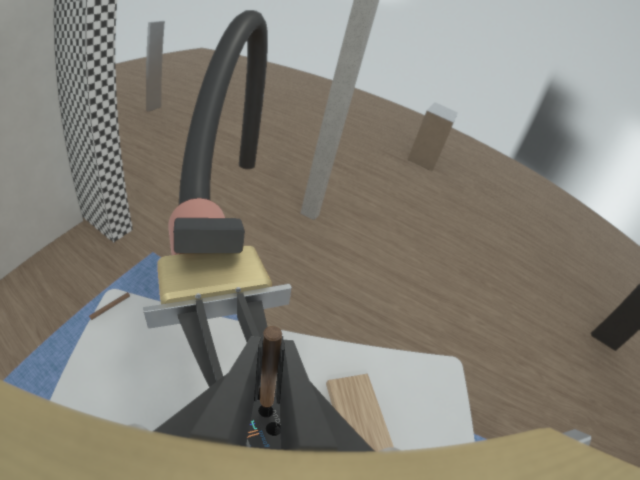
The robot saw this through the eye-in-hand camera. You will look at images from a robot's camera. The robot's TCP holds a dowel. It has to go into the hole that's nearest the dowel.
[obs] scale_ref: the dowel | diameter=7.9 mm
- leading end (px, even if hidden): (266, 401)
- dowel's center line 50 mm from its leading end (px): (270, 357)
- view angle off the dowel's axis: 24 degrees
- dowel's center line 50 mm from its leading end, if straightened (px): (271, 350)
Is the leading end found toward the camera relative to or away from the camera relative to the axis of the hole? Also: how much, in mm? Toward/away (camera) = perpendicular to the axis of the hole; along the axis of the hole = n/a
away, 2.5 mm
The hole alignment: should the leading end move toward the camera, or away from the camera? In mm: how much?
toward, 2.5 mm
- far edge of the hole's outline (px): (266, 404)
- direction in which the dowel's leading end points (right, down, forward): [-0.15, 0.77, 0.62]
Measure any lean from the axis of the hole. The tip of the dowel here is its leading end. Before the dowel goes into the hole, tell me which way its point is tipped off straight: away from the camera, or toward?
Away
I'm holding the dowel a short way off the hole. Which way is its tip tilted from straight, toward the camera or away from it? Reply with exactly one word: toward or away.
away
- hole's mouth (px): (265, 410)
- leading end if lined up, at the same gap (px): (266, 405)
